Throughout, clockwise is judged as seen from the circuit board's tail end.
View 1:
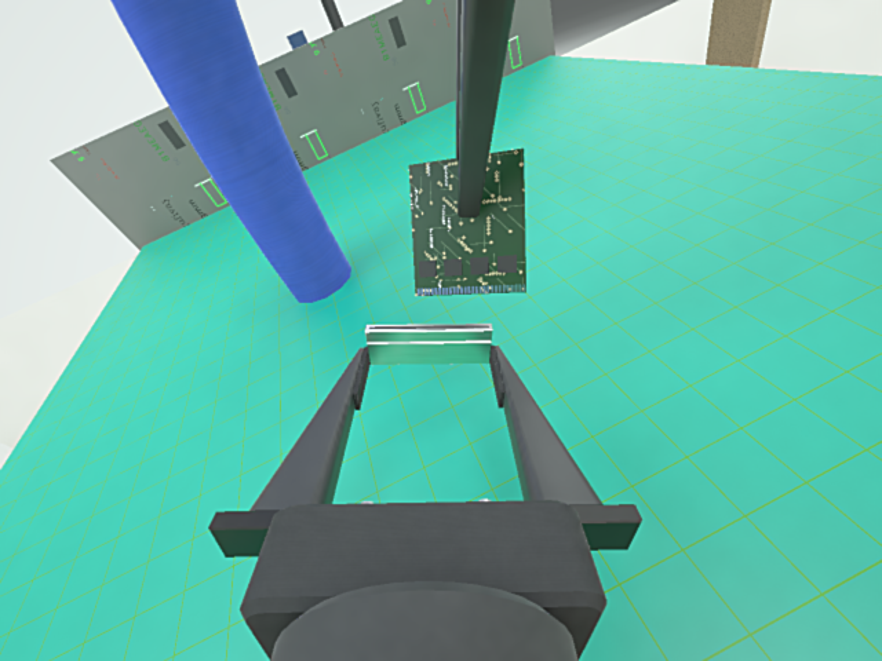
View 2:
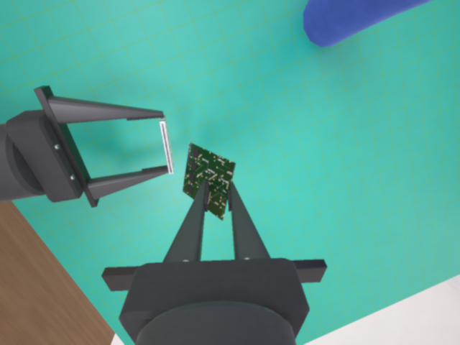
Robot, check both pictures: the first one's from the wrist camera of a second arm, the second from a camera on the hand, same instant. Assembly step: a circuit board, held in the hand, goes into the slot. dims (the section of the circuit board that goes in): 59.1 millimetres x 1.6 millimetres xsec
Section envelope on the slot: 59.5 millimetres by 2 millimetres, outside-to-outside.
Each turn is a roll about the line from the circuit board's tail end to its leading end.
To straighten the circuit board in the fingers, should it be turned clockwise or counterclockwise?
Counterclockwise
